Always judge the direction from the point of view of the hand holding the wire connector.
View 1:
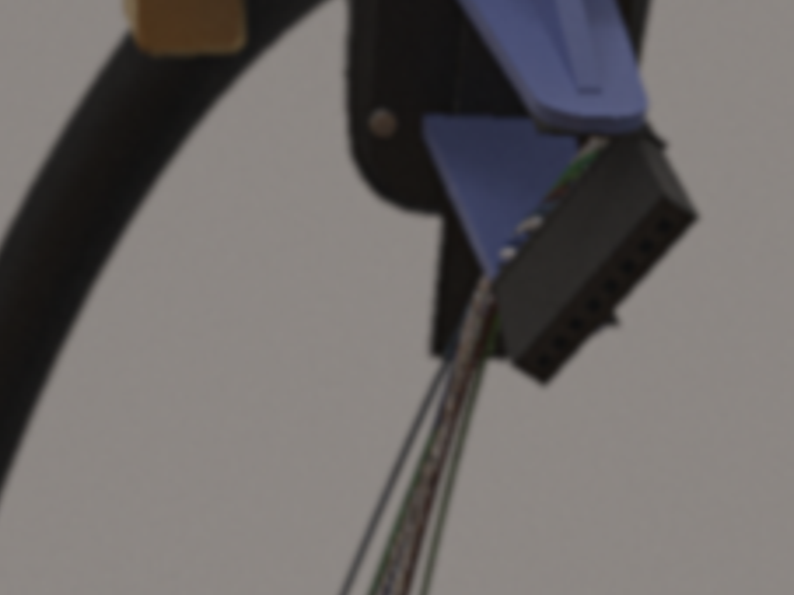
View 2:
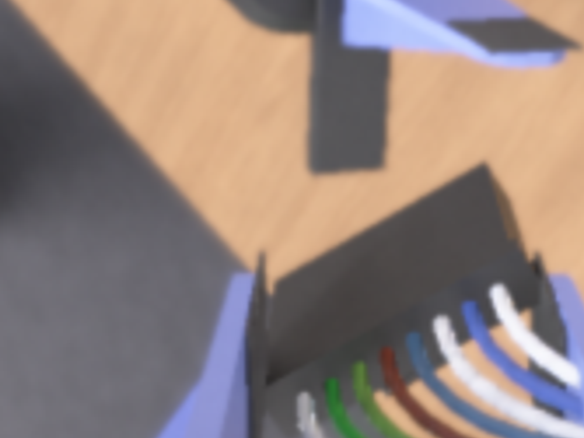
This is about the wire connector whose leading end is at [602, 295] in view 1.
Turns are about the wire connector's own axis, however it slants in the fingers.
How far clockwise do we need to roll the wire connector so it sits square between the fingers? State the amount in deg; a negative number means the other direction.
32
